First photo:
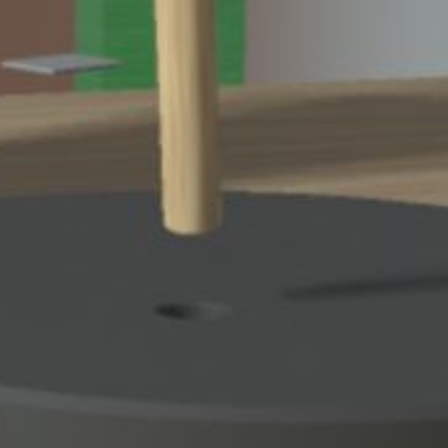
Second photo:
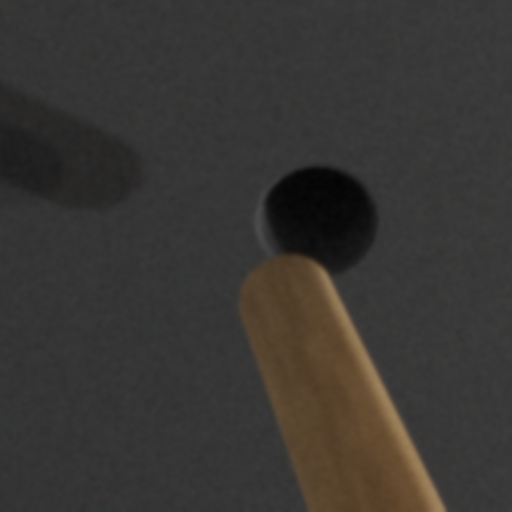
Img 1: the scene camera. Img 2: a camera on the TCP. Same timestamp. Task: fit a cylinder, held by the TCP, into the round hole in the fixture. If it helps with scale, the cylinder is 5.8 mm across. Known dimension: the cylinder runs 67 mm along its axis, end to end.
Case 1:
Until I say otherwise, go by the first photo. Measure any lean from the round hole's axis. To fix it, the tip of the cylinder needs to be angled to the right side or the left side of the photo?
It needs to be angled to the left side.
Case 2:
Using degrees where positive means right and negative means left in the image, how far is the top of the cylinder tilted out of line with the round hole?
-3°
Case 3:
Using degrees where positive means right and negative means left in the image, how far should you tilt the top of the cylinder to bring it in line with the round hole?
3°
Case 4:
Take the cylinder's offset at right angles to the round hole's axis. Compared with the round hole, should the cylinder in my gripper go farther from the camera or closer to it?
It should go closer to the camera.
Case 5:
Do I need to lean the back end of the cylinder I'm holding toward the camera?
No.
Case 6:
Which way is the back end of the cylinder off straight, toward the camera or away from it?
Toward the camera, by 12°.
